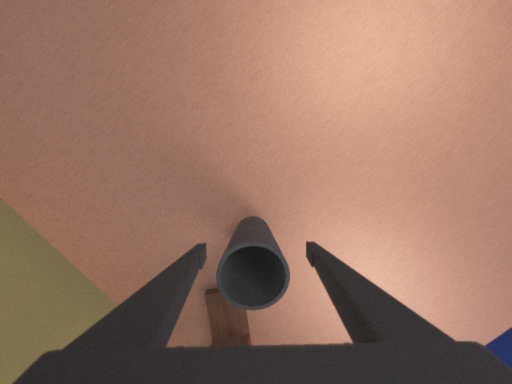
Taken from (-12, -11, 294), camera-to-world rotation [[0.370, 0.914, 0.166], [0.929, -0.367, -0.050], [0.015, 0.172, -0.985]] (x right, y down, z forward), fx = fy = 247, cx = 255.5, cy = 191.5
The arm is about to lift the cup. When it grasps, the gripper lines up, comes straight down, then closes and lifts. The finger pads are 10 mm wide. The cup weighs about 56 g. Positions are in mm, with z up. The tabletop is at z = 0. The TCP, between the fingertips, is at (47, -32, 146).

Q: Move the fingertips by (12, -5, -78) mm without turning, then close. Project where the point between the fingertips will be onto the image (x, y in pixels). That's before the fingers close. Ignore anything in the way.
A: (254, 229)

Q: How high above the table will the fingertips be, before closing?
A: 68 mm

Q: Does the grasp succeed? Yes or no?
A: No
